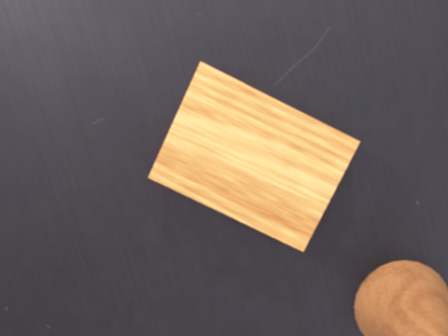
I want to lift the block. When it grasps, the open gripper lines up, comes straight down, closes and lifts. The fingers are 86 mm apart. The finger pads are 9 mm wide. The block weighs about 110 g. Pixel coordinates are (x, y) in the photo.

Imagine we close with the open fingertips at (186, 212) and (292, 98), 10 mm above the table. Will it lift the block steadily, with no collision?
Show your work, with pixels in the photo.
Way in: clear.
The fingers overlap it by 23 mm from their tips.
Width at the pads: 68 mm
Once gripped, the pads press on it about 15° from head-on.
Weight: about 110 g
Center of mass: (255, 156), 8 mm horizontally from the middle of where it's gripped
The pads can hold that.
Answer: Yes
